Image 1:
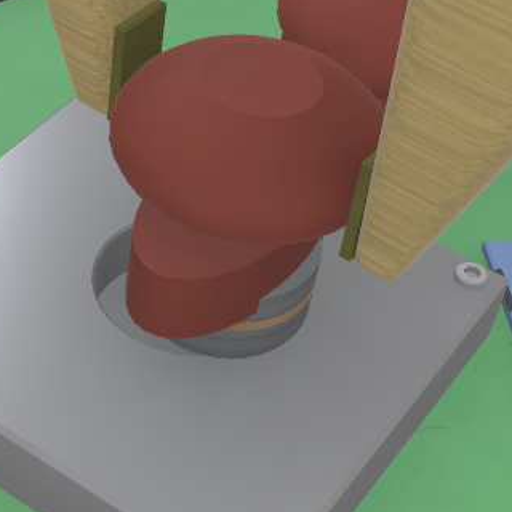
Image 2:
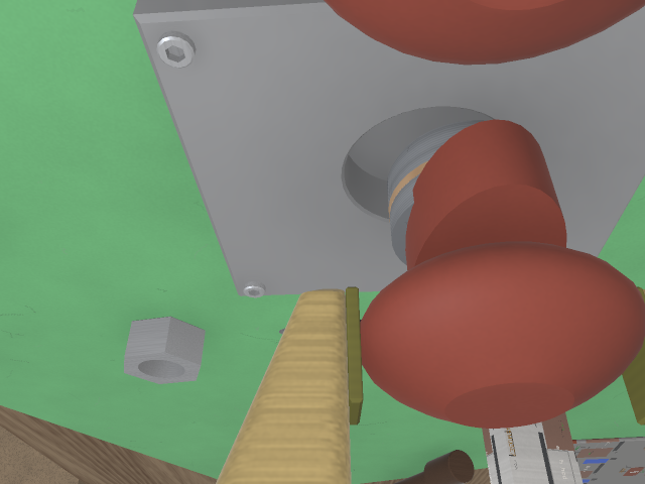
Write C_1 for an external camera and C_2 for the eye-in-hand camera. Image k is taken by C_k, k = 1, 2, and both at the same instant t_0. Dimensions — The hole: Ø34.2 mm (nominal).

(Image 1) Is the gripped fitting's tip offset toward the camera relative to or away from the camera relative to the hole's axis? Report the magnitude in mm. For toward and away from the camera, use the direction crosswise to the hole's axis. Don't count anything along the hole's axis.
3.3 mm toward

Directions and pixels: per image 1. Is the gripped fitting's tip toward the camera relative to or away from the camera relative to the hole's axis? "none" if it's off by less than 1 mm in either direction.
toward

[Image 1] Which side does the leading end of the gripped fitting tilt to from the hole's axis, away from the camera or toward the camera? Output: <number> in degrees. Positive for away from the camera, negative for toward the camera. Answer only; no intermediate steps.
-1

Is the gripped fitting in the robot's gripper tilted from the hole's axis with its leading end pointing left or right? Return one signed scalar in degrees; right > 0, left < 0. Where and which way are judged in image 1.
-1

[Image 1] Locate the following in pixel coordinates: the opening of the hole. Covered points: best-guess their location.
(190, 281)

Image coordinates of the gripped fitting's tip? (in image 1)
(220, 297)

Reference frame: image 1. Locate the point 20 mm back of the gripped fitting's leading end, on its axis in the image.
(236, 213)

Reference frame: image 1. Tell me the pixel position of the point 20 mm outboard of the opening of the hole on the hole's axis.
(202, 198)

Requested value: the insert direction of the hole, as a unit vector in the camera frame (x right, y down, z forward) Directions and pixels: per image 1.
[-0.05, 0.69, 0.72]

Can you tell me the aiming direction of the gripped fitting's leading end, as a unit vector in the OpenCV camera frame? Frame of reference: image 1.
[-0.06, 0.70, 0.71]

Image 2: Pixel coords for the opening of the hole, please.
(428, 173)

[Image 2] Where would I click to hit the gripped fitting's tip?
(462, 175)

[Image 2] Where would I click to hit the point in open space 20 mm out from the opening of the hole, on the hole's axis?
(440, 256)

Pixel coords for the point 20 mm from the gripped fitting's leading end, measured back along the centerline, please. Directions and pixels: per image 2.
(478, 256)

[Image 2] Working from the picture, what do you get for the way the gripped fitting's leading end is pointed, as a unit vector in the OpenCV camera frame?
[0.00, -0.80, 0.60]

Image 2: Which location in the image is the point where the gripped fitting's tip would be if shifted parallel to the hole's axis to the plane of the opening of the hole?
(461, 173)

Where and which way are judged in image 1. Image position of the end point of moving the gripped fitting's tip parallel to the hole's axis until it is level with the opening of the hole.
(220, 299)

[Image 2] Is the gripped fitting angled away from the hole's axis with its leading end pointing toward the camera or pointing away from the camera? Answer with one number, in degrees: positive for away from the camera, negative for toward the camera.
1

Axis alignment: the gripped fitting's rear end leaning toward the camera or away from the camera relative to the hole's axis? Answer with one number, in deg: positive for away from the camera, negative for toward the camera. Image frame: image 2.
-1
